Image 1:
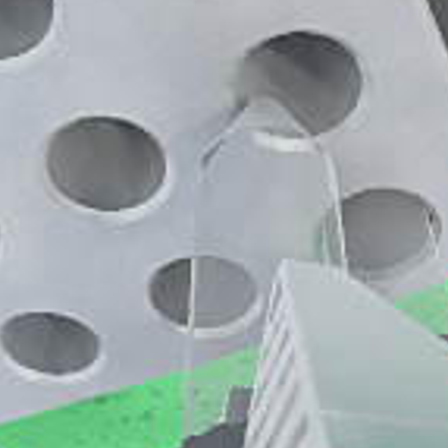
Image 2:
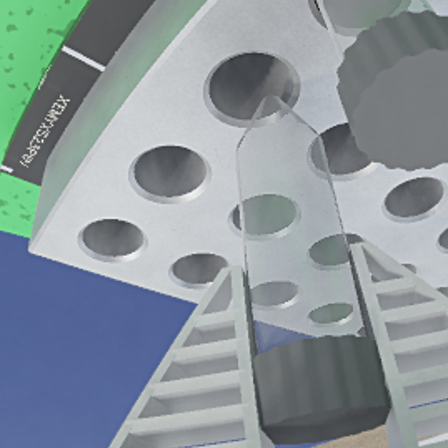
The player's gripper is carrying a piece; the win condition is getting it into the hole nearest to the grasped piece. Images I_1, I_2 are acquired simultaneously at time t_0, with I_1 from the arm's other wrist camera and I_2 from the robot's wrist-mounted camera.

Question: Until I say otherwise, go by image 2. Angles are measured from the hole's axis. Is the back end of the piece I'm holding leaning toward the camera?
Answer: No.
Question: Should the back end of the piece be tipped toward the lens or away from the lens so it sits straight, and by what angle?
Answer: Toward the lens, 2°
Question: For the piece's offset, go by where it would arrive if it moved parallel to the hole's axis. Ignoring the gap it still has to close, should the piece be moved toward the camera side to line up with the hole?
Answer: Yes
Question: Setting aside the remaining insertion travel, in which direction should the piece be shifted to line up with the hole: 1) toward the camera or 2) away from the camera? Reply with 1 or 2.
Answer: 1
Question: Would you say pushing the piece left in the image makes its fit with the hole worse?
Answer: No
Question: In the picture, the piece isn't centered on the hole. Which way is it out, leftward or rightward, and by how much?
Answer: Rightward, 4 mm
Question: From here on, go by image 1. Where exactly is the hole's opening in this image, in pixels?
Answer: [298, 93]
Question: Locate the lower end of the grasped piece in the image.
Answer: [264, 109]
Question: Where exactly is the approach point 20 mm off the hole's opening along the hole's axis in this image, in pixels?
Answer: [309, 178]
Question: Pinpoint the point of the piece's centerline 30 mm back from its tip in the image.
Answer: [268, 242]
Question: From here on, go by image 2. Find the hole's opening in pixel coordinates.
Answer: [252, 91]
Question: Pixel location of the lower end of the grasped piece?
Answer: [271, 103]
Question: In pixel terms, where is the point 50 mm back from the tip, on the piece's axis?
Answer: [300, 280]
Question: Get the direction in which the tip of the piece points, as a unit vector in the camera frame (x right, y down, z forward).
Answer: [-0.16, -0.87, 0.47]
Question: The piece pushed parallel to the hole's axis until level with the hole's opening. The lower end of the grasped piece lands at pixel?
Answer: [271, 102]
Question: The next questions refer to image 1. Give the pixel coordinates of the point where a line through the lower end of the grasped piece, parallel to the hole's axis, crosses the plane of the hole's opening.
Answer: [264, 108]
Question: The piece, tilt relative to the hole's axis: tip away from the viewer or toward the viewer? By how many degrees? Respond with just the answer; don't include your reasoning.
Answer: away, 1 degree
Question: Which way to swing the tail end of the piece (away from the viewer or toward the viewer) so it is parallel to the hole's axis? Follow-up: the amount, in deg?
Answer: away, 1 degree
